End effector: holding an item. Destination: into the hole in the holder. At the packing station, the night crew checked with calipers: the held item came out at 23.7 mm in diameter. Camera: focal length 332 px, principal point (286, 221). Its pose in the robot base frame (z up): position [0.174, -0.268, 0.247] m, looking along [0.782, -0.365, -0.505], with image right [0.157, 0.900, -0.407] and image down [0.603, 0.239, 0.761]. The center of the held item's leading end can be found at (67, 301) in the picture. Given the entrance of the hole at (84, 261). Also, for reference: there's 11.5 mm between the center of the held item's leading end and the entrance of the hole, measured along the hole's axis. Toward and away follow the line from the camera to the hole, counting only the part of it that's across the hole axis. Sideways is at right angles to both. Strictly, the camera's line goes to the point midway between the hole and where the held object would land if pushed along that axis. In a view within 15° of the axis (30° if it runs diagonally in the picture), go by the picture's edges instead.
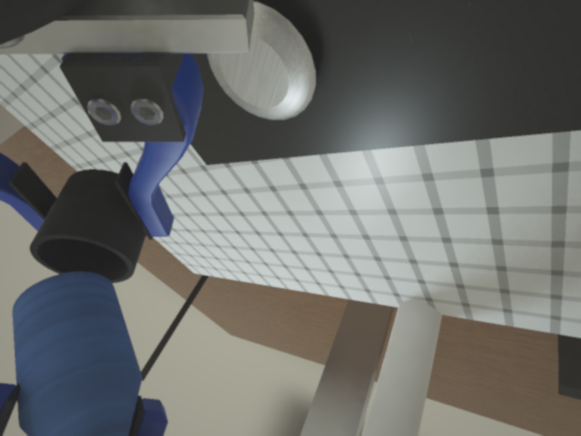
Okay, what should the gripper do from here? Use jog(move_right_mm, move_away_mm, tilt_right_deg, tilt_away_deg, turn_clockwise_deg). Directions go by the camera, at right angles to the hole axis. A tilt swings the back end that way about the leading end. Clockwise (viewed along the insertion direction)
jog(-0.1, -2.5, -23, 25, 0)
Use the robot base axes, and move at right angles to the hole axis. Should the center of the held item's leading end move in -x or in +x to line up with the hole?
-x
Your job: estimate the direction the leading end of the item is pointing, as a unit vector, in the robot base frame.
[0.01, -0.84, -0.54]
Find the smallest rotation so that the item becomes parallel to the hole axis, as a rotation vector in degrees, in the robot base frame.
[33, 1, 0]
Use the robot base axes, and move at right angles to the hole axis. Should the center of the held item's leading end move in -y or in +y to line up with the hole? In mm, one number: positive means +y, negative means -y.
1.5
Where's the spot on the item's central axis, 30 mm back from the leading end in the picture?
(86, 402)
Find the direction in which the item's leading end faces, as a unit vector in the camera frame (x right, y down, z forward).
[-0.53, -0.61, 0.59]
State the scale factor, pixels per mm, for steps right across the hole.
3.9
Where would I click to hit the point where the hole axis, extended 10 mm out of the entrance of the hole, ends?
(70, 293)
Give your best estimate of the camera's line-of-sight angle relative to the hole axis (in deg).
64°
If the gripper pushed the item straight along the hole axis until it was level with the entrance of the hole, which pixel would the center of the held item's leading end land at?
(83, 265)
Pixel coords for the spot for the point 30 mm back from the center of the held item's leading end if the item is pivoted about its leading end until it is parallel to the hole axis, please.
(12, 429)
